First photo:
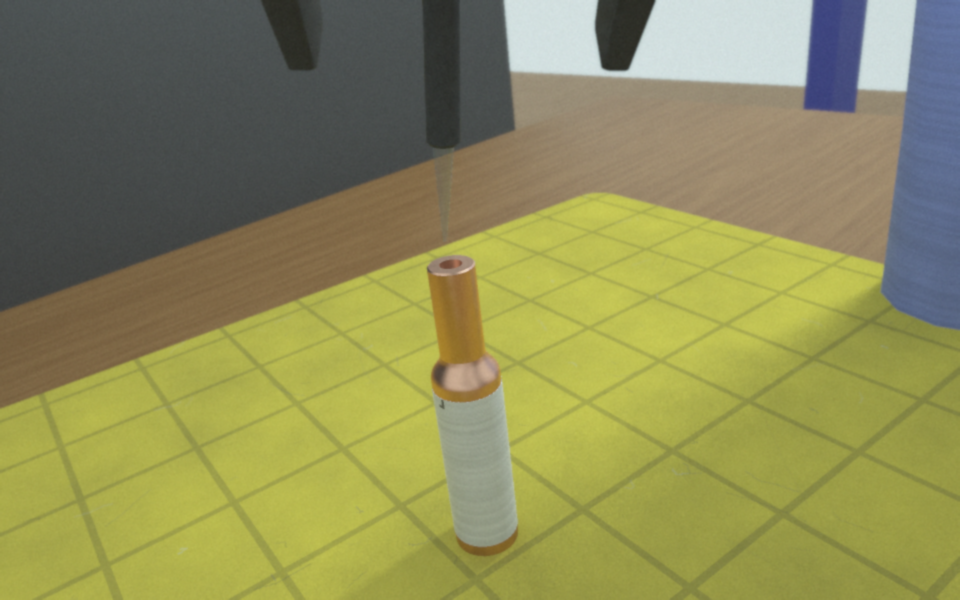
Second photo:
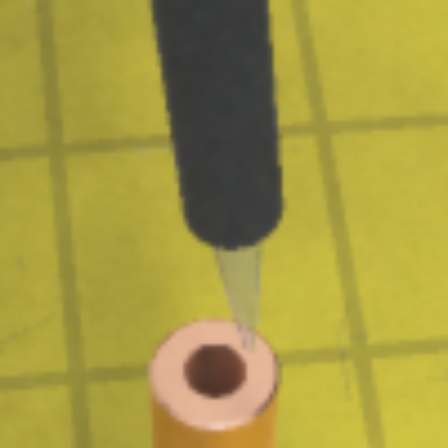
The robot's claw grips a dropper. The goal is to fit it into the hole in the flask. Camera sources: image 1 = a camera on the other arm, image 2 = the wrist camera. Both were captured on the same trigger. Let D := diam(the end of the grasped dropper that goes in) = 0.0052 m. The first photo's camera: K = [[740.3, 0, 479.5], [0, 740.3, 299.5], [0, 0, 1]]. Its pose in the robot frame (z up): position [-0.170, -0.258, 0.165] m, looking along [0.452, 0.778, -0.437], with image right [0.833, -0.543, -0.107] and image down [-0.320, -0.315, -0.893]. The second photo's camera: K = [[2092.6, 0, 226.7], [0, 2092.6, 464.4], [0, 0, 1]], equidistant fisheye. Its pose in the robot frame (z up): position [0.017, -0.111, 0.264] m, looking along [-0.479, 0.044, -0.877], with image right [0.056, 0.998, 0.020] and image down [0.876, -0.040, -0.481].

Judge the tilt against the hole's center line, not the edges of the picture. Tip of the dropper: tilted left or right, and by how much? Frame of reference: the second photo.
Right by 4°
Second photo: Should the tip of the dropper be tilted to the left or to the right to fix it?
The tip should be tilted to the left.
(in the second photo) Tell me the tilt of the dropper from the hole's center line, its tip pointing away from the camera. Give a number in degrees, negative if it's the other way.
5
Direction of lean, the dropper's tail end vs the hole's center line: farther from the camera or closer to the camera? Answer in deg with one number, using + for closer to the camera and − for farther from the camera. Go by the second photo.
5
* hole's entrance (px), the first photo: [450, 264]
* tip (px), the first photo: [444, 241]
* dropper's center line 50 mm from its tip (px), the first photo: [441, 37]
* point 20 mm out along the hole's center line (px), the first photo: [440, 189]
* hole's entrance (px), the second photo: [215, 370]
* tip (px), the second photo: [249, 348]
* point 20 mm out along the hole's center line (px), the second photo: [218, 253]
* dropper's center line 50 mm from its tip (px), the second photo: [214, 40]
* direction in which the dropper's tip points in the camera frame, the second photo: [0.06, 0.40, 0.91]
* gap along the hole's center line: 5.2 mm
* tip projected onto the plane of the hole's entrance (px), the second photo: [247, 377]
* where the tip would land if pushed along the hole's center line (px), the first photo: [447, 259]
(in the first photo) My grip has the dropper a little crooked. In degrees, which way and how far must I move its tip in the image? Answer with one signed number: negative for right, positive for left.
-6°
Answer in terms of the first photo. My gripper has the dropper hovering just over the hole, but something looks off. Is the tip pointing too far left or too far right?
Too far left.
